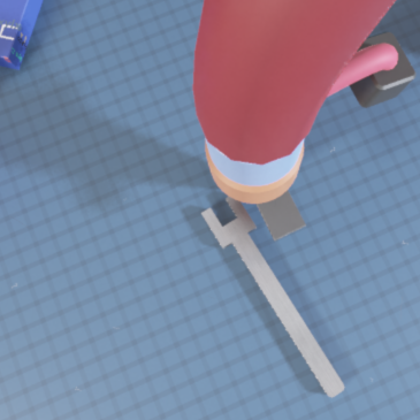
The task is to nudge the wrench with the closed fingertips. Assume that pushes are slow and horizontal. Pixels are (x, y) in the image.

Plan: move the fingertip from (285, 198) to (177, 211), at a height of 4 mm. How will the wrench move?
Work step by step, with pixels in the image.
In the image, it goes mostly left.
The center of mass is at (270, 286).
The push's line passes above the center of mass.
Pushing left, above the center of mass, turns it counterclockwise.
Answer: It slides, and turns counterclockwise by about 20° (seen from above).
